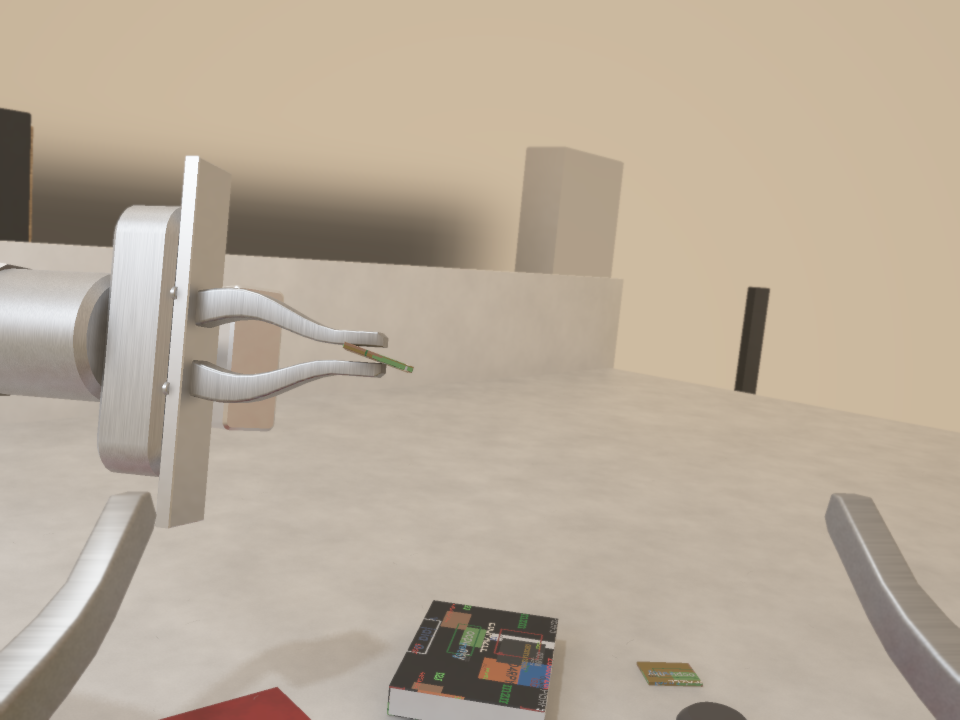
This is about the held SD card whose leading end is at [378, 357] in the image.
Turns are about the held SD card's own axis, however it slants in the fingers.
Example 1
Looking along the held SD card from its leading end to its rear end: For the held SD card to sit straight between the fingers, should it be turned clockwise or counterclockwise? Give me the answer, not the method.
Counterclockwise

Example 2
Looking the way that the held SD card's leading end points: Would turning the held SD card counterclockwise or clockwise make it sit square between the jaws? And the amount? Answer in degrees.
Clockwise, 16°
